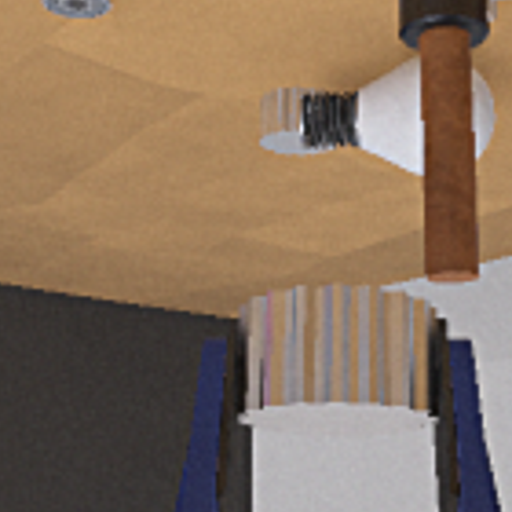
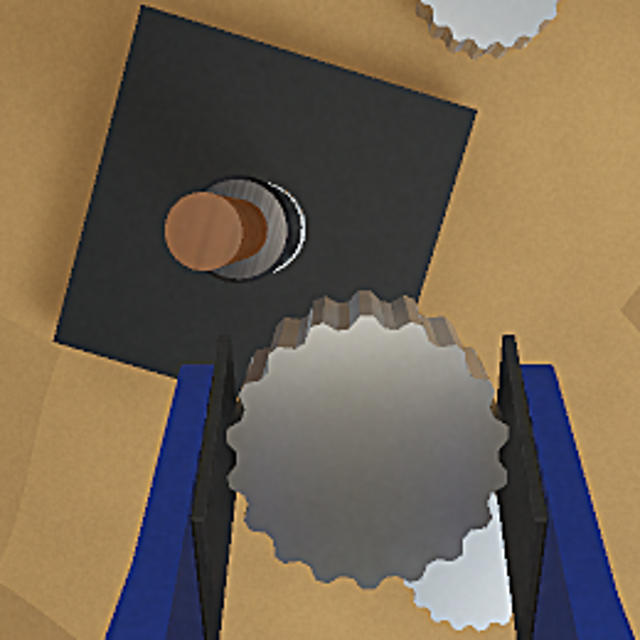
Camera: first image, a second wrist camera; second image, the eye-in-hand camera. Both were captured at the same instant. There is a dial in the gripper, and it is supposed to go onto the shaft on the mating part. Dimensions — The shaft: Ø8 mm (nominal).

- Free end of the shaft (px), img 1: (452, 278)
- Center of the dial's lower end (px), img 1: (338, 313)
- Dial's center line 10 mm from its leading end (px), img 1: (337, 389)
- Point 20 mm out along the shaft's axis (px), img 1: (455, 415)
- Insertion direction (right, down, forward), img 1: [0.00, -0.94, 0.35]
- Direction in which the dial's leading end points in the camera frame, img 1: [0.01, -0.90, 0.44]
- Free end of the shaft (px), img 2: (203, 231)
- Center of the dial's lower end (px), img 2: (365, 416)
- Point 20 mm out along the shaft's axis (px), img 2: (175, 233)
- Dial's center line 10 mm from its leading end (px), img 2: (367, 444)
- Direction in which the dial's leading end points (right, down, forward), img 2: [-0.01, -0.28, 0.96]
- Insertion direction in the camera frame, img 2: [0.00, -0.18, 0.98]
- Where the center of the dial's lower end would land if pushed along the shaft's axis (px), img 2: (364, 404)
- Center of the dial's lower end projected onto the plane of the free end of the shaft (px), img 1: (338, 250)
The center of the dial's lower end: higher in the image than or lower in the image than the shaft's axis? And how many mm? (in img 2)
Lower, 18 mm
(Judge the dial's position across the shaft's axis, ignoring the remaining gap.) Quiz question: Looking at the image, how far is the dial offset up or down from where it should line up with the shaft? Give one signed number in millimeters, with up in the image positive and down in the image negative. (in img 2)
-18 mm
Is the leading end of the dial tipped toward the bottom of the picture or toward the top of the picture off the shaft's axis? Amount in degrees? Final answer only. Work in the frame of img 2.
Up, 6°
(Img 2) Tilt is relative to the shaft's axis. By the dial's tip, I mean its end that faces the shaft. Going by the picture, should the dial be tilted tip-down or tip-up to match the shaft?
tip-down
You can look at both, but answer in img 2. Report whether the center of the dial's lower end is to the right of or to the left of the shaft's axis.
Right
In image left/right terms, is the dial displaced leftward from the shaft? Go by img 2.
No
